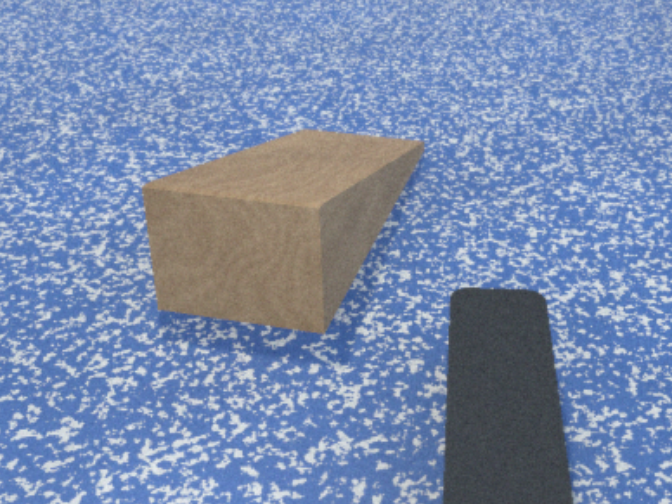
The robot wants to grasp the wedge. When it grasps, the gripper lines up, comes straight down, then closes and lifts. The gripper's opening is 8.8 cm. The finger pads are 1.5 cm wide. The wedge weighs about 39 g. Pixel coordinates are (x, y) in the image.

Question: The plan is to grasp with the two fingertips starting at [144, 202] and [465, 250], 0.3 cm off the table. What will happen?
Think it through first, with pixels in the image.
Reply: Way in: clear.
The fingers overlap it by 2.0 cm from their tips.
Width at the pads: 3.9 cm
Once gripped, the pads press on it head-on.
Weight: about 39 g
Center of mass: [293, 205], 0.3 cm horizontally from the middle of where it's gripped
The pads can hold that.
Answer: It's held firmly, and lifts cleanly.
